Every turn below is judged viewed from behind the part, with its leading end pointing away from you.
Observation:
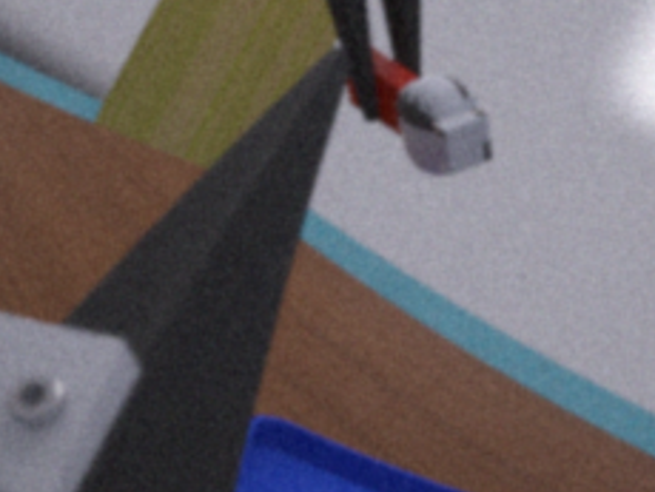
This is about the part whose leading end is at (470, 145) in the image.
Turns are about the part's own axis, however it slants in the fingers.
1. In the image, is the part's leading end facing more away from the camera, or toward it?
toward

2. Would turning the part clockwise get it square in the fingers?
no
